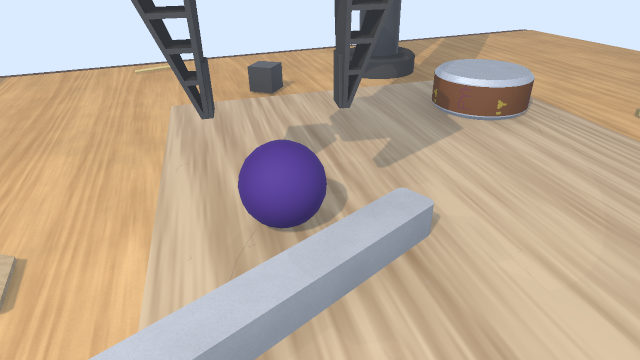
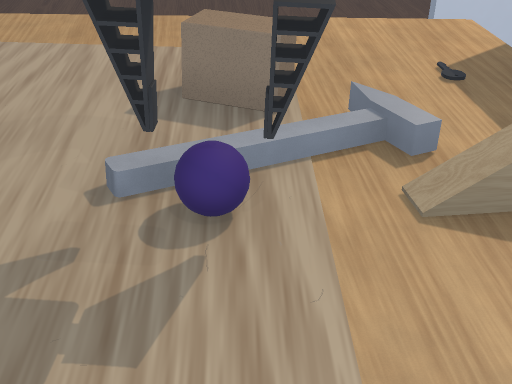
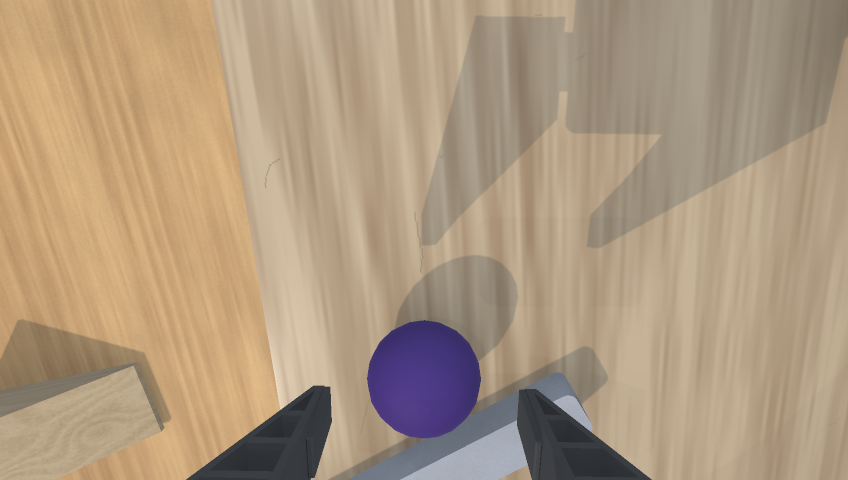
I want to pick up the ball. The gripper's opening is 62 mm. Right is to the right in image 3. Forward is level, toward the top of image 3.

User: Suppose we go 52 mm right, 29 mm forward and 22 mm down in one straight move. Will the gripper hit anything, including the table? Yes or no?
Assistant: No
